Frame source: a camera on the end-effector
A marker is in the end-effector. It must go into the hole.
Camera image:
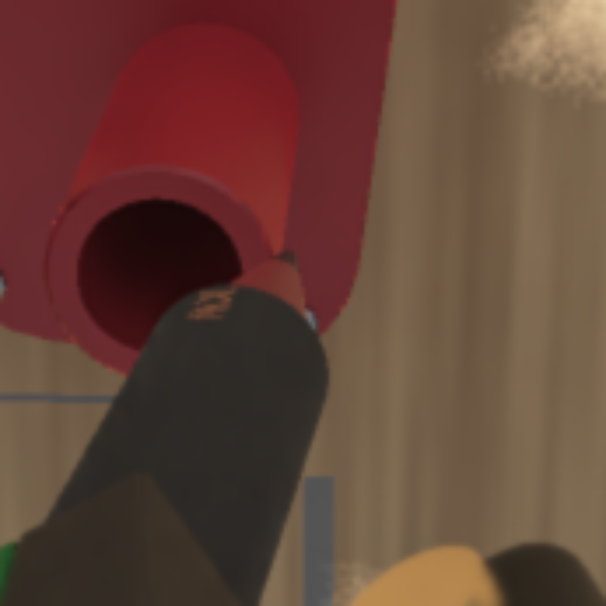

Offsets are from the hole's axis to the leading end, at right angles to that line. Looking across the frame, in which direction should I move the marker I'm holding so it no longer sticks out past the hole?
To the left.
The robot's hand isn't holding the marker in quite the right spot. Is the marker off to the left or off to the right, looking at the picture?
It's off to the right.
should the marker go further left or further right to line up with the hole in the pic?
further left
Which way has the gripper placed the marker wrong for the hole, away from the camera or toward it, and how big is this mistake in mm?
Toward the camera, 4.4 mm.
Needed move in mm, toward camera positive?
-4.4 mm
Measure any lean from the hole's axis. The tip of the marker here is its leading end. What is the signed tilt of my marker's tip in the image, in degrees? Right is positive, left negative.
6°
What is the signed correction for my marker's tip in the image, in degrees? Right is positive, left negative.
-6°
